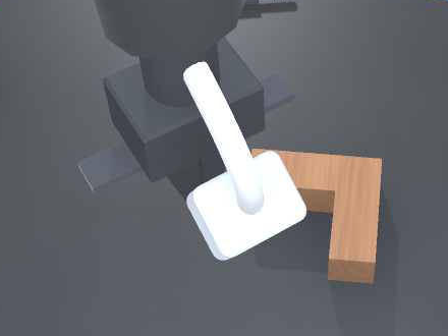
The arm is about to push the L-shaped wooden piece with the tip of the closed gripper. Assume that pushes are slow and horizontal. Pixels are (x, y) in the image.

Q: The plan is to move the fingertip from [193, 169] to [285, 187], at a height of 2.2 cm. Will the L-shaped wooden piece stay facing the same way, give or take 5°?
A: Yes
